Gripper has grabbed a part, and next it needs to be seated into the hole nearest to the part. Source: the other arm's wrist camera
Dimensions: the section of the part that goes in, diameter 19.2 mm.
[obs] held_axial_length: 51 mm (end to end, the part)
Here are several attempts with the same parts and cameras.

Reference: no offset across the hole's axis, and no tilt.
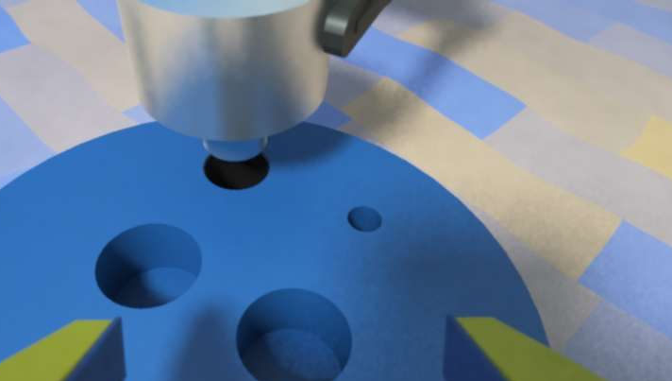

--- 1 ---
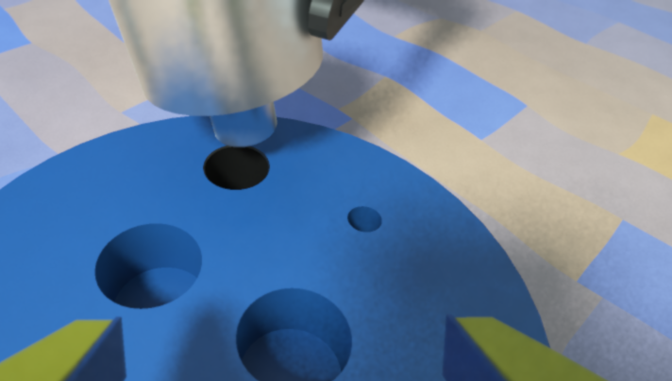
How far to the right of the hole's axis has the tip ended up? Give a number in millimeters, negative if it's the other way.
3.4
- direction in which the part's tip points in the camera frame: [0.15, 0.71, 0.69]

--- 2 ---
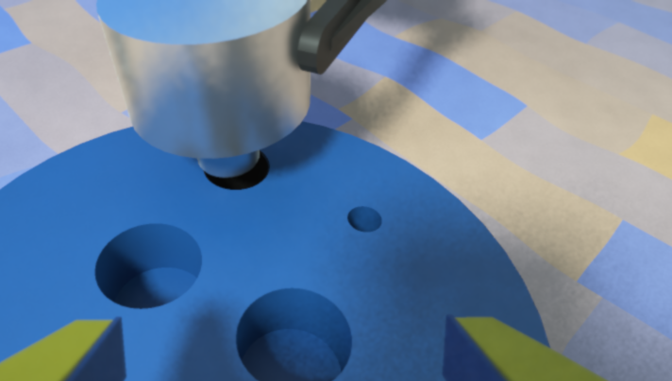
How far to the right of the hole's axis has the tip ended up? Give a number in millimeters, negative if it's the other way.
-2.2
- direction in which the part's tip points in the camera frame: [0.04, 0.67, 0.74]

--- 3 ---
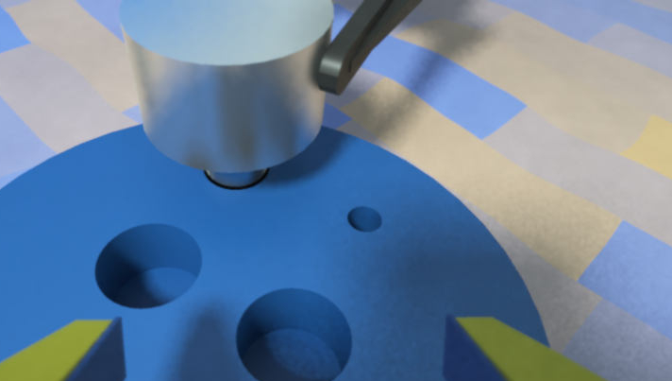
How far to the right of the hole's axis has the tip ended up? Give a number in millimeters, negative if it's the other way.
0.0
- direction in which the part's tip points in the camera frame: [-0.02, 0.65, 0.76]
